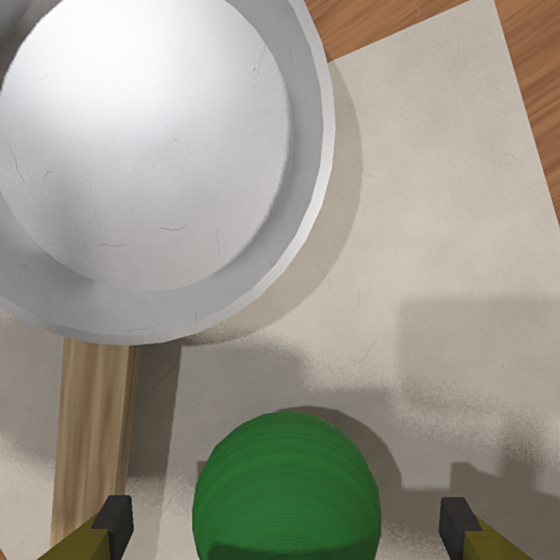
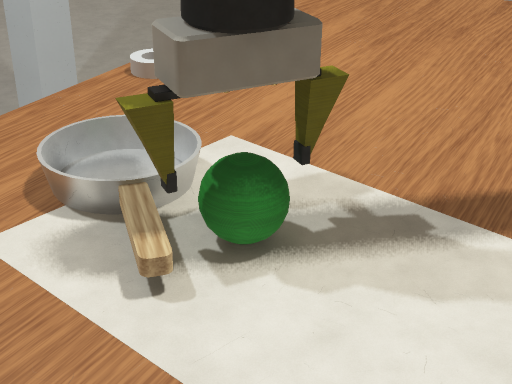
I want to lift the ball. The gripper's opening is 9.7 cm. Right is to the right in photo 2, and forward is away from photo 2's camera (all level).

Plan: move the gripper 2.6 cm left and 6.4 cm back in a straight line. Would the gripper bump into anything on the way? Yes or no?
Yes
